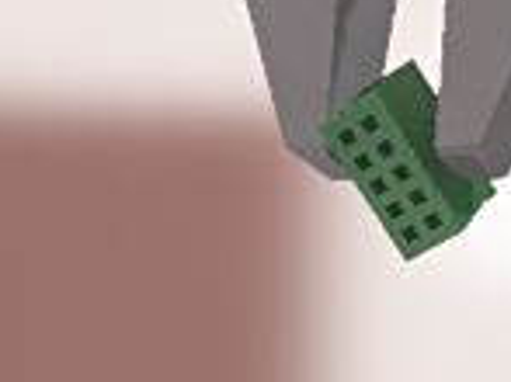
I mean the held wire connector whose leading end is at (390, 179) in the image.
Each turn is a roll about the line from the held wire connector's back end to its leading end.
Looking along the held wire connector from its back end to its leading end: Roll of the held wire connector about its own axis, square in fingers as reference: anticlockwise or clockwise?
clockwise
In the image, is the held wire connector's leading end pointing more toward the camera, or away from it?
toward
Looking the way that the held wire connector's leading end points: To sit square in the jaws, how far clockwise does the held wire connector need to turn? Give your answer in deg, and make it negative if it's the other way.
-28
